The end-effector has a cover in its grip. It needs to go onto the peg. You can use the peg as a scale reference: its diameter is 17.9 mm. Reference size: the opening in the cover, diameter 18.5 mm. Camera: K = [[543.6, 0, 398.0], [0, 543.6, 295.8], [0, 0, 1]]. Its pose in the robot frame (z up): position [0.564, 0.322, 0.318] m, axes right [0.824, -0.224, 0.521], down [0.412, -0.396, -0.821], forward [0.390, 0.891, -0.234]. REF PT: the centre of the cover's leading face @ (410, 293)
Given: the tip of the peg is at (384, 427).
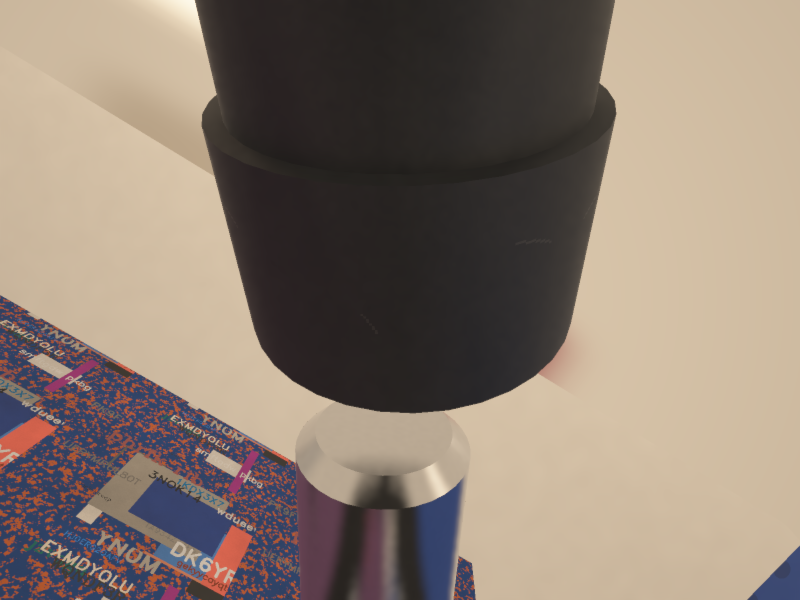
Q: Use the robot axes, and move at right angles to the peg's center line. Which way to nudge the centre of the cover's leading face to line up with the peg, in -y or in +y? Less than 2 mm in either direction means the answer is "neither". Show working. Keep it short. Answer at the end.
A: Move right ≈ -1.9 mm, along [0.84, -0.25, 0.48]
Move away from the camera ≈ -0.9 mm, along [0.21, 0.97, 0.12]
y: -1.9 × -0.25 + -0.9 × 0.97 = -0.4 mm
Answer: neither
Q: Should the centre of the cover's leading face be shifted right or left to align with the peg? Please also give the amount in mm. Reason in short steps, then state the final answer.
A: Leading end at (410, 293), peg at (384, 427)
Gap along the axis ≈ 14.5 mm
Pushed straight on, it lands at (403, 423)
Its miss has a component of 18.8 px right
Scale that way ≈ 9.81 px/mm
Offset = 18.8 / 9.81 = 1.9 mm
Answer: Left, 1.9 mm
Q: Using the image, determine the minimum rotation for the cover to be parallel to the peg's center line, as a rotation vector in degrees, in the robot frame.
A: [-12, 8, -7]
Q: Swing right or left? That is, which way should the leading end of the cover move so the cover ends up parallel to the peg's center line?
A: Left
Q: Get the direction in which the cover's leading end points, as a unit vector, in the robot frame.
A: [0.59, 0.23, -0.77]
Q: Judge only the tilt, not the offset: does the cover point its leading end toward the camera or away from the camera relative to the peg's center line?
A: Away
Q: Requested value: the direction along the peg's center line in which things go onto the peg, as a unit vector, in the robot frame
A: [0.49, 0.00, -0.87]
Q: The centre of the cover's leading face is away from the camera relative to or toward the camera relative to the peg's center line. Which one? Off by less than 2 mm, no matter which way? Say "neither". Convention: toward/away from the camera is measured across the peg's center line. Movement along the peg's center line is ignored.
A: neither
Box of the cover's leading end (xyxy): [254, 216, 570, 414]
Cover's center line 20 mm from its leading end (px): (405, 66)
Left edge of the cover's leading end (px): (258, 294)
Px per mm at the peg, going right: 9.9
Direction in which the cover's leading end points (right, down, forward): [0.03, 0.79, 0.62]
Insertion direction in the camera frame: [-0.05, 0.92, 0.40]
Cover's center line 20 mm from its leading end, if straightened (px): (424, 56)
